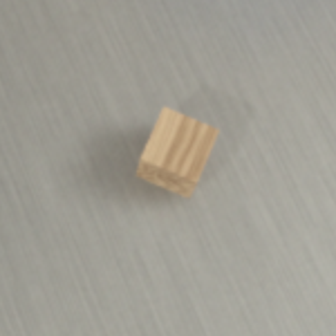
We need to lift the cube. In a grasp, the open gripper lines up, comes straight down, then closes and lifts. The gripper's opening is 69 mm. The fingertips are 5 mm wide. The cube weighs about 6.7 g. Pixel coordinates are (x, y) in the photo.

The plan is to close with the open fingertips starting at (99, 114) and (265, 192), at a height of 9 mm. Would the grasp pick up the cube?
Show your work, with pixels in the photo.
Way in: clear.
The fingers overlap it by 14 mm from their tips.
Width at the pads: 21 mm
Once gripped, the pads press on it head-on.
Weight: about 6.7 g
Center of mass: (176, 153), 2 mm horizontally from the middle of where it's gripped
The pads can hold that.
Answer: Yes.
